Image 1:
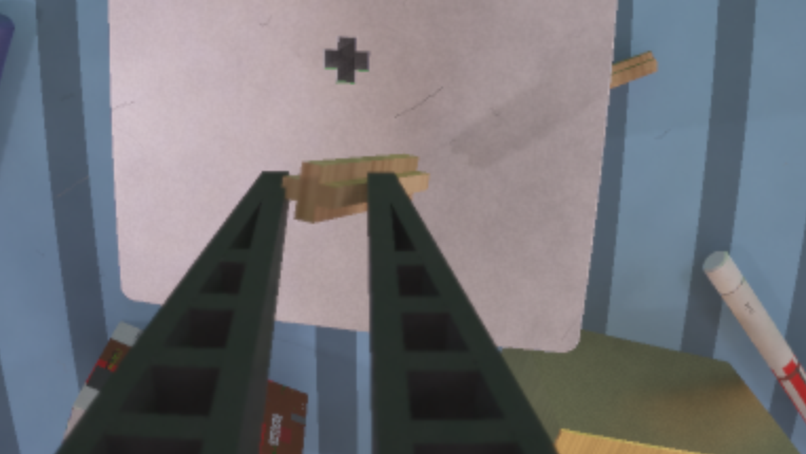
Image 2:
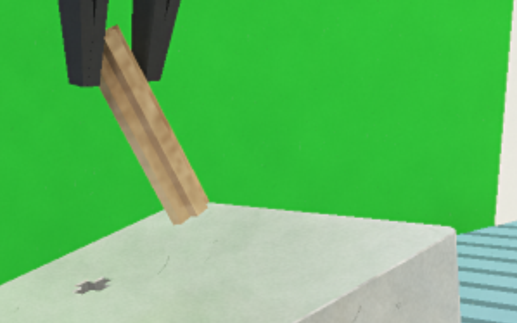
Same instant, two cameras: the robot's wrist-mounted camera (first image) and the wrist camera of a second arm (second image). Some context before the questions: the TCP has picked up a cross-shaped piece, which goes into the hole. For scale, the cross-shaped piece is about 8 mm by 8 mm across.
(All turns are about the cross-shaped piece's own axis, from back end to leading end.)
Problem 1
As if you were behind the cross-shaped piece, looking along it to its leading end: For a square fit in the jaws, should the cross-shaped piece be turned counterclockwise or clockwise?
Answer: counterclockwise
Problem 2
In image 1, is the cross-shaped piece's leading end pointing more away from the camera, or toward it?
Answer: away
